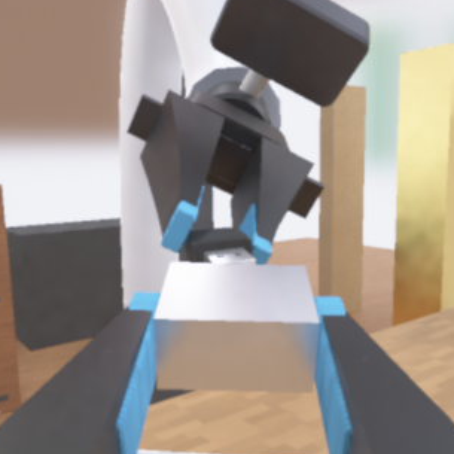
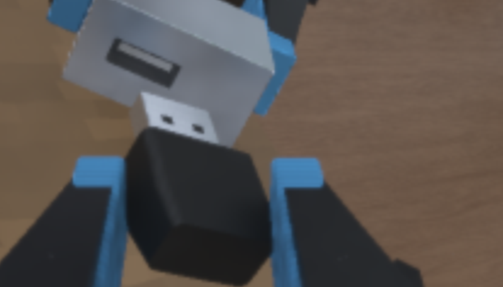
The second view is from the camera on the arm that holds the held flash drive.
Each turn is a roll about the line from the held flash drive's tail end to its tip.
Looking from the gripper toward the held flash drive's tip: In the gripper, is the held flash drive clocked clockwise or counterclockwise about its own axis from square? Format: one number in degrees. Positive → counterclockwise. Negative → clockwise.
-29
